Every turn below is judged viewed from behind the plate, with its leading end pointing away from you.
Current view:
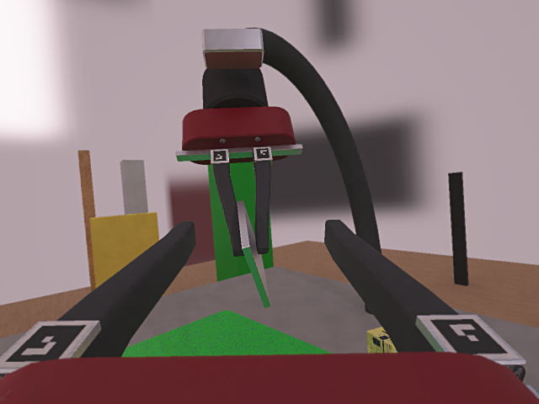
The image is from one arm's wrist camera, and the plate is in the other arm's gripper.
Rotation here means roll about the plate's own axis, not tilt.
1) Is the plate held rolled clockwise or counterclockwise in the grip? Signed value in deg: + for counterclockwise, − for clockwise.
-13
